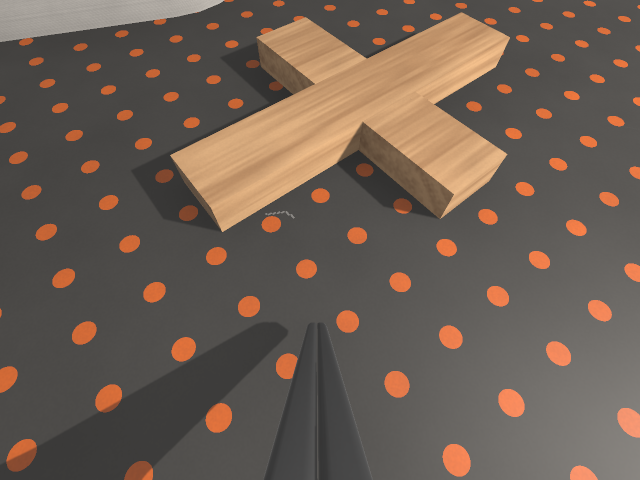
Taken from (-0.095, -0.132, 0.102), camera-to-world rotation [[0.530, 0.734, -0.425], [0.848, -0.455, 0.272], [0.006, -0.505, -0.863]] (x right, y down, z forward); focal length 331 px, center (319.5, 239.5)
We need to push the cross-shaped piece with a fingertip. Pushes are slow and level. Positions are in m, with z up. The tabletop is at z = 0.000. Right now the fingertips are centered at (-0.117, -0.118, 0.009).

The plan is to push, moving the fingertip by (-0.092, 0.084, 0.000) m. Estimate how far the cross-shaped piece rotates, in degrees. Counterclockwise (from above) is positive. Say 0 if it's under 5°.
0

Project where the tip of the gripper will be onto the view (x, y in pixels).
(366, 67)

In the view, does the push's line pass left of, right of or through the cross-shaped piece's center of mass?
Through it
